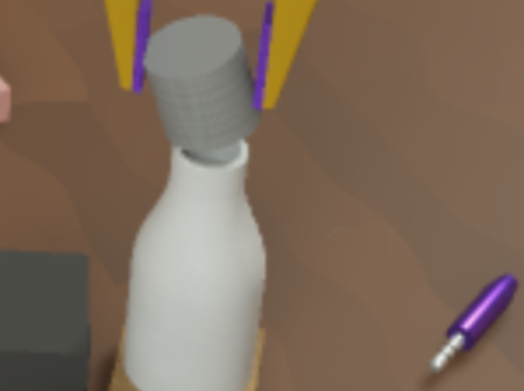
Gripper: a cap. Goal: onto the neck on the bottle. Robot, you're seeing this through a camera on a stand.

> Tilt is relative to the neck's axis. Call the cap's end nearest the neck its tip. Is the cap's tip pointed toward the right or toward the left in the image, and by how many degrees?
Toward the right, 17°
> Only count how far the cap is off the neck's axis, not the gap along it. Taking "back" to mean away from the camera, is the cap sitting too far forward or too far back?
too far back
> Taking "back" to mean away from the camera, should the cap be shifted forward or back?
forward
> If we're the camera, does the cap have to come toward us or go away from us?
toward us
